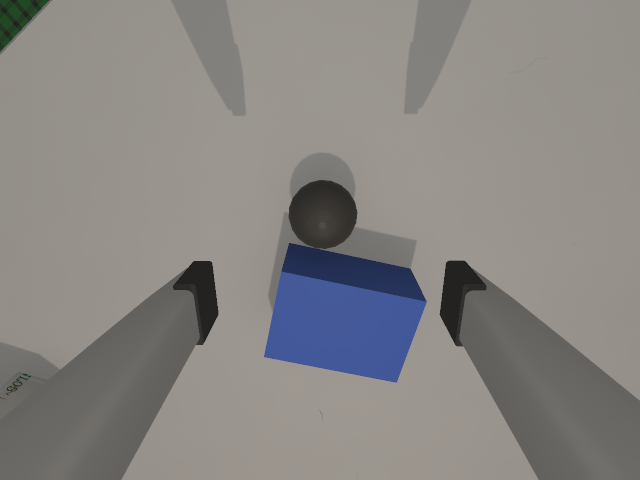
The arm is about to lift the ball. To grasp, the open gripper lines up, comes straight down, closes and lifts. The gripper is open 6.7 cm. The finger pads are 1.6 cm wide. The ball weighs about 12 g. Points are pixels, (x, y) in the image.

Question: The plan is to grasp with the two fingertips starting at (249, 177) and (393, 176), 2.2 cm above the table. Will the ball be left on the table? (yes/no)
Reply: yes
